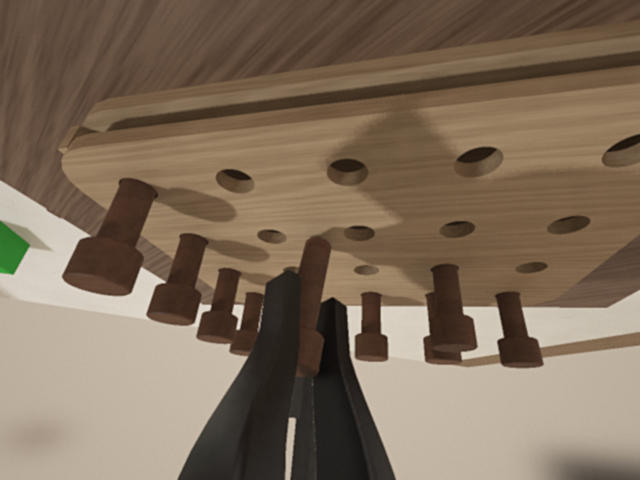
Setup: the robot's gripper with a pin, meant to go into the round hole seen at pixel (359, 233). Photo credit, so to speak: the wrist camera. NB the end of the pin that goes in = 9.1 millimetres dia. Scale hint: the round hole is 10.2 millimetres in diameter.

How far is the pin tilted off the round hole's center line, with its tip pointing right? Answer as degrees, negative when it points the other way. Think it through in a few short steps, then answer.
Tip at (319, 242)
20 mm back along its center line: (307, 295)
If it were straight, that would be at (314, 298)
The difference has a component of 7.1 px left
At about 3.24 px/mm, that's 7.1 / 3.24 = 2.2 mm
Its rear end leans asin(2.2 / 20) = 6° that way, so its tip points right
Final answer: +6
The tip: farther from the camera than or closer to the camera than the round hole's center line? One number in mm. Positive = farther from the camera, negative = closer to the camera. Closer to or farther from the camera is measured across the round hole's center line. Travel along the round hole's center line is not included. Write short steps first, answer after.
Tip at (319, 242), round hole at (359, 233)
Gap along the axis ≈ 0.6 mm
Pushed straight in, it lands at (319, 240)
Its miss has a component of 8.9 px farther from the camera
Scale that way ≈ 1.47 px/mm
Offset = 8.9 / 1.47 = 6.1 mm
Final answer: +6.1
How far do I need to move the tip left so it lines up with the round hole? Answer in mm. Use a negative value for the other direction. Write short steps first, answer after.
Tip at (319, 242), round hole at (359, 233)
Gap along the axis ≈ 0.6 mm
Pushed straight in, it lands at (319, 240)
Its miss has a component of 39.2 px left
Scale that way ≈ 3.02 px/mm
Offset = 39.2 / 3.02 = 13.0 mm
Final answer: -13.0
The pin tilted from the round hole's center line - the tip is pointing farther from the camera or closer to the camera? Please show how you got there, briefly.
Tip at (319, 242)
20 mm back along its center line: (307, 295)
If it were straight, that would be at (314, 298)
The difference has a component of 2.3 px closer to the camera
At about 1.07 px/mm, that's 2.3 / 1.07 = 2.1 mm
Its rear end leans asin(2.1 / 20) = 6° that way, so its tip points farther from the camera
Final answer: Farther
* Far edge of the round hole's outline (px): (357, 241)
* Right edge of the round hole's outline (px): (374, 234)
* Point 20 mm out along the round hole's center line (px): (358, 292)
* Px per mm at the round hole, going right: 3.1
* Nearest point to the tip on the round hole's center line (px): (359, 235)
